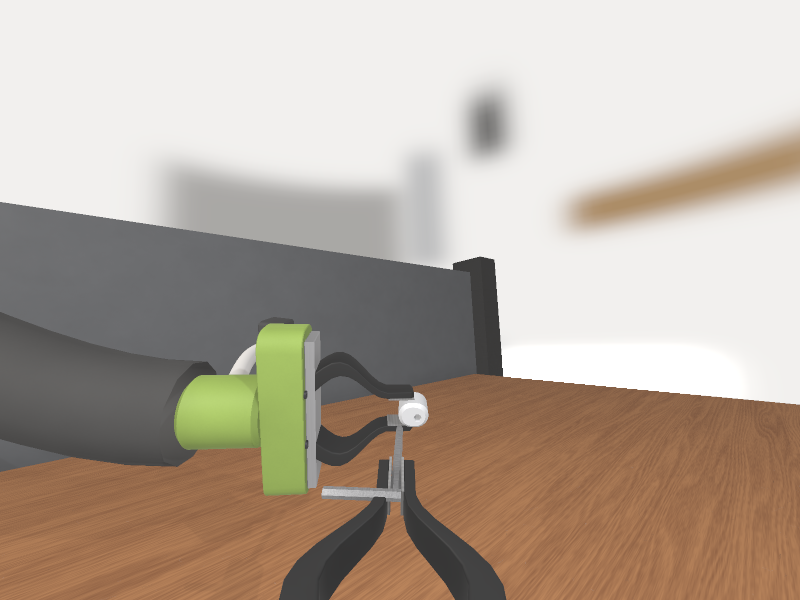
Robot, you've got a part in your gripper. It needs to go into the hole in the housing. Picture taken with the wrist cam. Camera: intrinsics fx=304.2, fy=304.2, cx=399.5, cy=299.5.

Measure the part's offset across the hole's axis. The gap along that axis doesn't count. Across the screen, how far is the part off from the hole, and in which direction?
11.6 mm to the left
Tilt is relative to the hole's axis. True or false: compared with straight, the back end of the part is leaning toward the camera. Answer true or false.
true
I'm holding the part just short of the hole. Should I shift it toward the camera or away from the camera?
I should shift it toward the camera.
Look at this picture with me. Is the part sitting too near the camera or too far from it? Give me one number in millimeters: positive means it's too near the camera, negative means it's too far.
-1.7 mm
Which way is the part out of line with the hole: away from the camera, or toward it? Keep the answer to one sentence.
It is out of line away from the camera.
